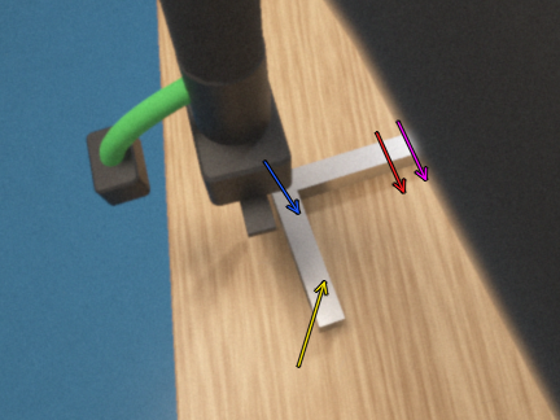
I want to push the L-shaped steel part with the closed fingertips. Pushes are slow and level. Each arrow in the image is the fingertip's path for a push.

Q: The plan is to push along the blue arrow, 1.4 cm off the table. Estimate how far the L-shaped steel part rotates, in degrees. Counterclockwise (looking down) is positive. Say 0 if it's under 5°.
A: 18
